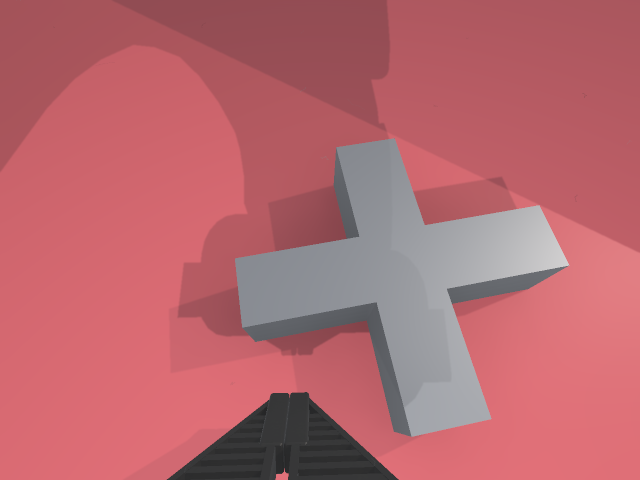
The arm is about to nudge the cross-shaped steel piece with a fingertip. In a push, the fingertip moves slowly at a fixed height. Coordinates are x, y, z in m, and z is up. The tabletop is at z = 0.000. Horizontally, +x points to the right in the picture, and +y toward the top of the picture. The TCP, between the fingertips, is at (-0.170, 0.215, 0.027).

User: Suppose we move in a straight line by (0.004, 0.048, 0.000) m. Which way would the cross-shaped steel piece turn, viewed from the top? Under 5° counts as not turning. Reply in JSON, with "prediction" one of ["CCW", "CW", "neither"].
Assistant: {"prediction": "CW"}

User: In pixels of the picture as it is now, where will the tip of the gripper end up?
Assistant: (304, 275)

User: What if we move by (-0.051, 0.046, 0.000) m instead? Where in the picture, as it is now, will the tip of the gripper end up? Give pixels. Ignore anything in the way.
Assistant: (167, 280)

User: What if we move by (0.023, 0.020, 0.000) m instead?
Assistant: (354, 346)
